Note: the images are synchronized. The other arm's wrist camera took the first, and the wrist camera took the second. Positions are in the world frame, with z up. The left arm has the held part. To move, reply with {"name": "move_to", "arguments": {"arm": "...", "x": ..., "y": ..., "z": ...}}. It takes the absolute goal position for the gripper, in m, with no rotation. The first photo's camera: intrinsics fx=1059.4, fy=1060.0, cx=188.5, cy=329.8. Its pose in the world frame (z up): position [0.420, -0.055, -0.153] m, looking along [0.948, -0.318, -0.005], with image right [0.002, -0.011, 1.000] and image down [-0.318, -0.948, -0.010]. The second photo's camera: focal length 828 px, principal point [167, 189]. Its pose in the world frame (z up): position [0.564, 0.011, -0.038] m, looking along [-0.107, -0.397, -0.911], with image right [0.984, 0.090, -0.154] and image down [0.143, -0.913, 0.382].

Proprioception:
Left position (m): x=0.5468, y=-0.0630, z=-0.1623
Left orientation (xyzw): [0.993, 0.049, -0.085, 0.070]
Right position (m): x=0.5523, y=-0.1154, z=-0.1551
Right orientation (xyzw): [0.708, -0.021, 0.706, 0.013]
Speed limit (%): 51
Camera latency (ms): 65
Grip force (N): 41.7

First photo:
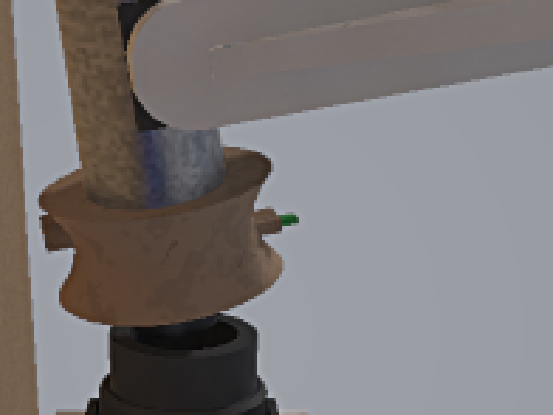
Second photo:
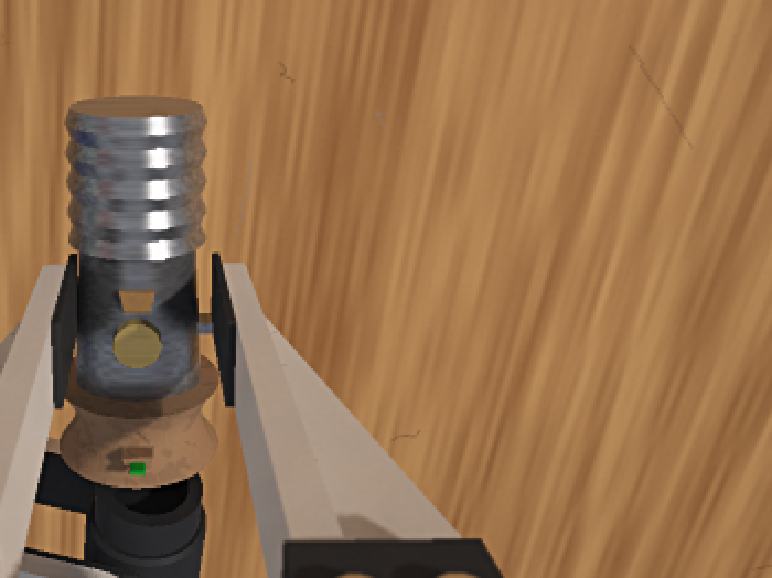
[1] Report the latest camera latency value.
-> 65 ms
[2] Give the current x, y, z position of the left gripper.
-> x=0.5468, y=-0.0630, z=-0.1623
